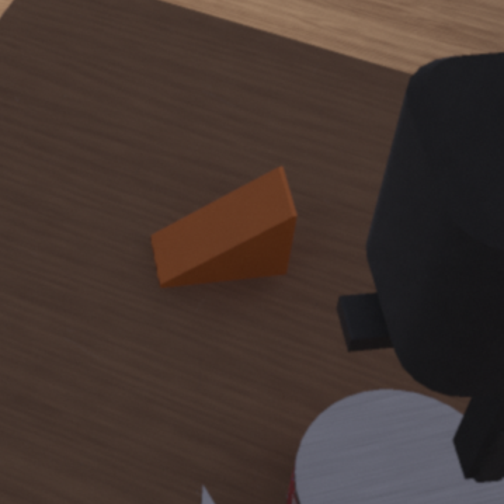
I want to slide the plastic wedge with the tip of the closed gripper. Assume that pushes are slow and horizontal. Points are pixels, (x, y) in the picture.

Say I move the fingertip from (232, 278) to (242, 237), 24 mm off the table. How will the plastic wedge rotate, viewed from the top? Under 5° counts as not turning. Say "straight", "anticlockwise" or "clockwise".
straight
